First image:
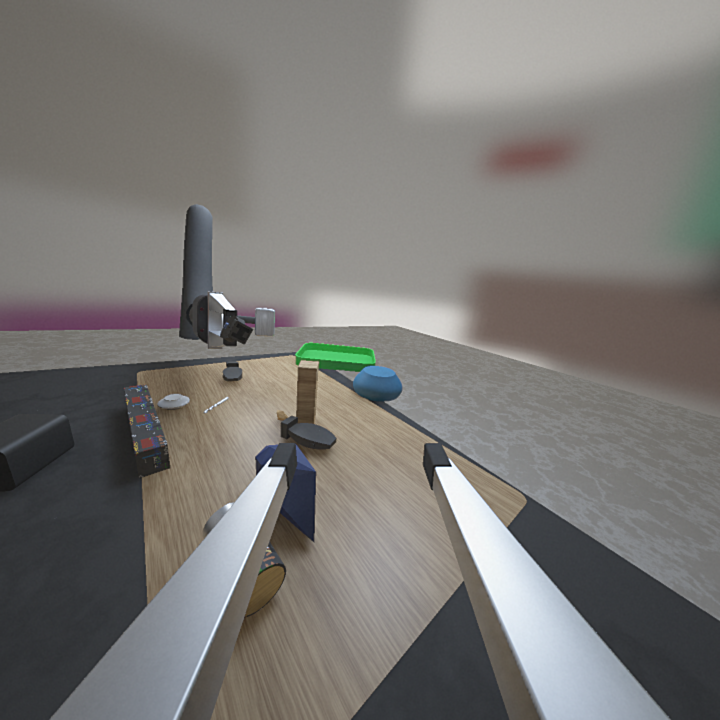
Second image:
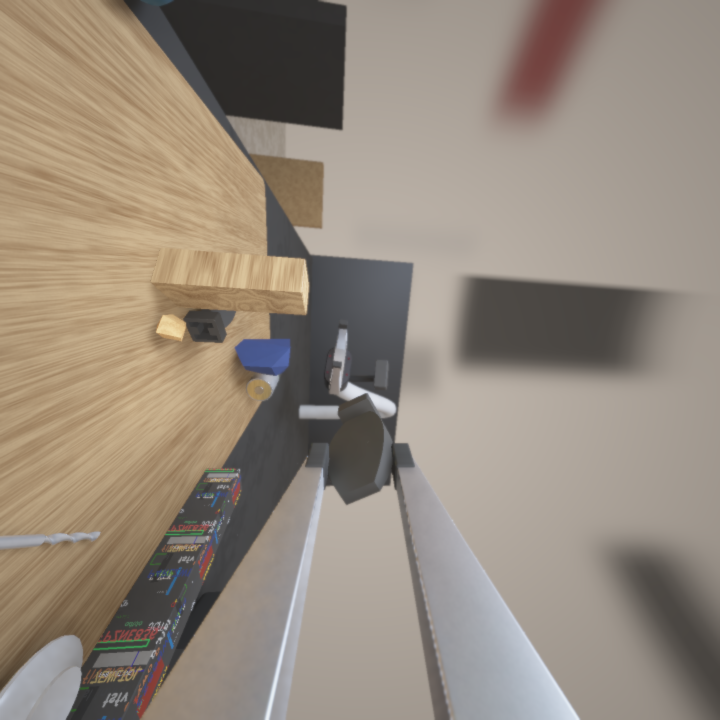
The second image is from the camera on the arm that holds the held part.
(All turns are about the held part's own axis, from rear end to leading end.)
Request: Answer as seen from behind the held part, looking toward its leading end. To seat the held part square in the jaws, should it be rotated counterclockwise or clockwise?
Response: Clockwise
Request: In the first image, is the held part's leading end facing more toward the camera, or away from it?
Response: Toward
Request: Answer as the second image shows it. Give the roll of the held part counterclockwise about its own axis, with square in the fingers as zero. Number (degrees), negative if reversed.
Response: 27.3
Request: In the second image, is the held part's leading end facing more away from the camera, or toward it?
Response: Away
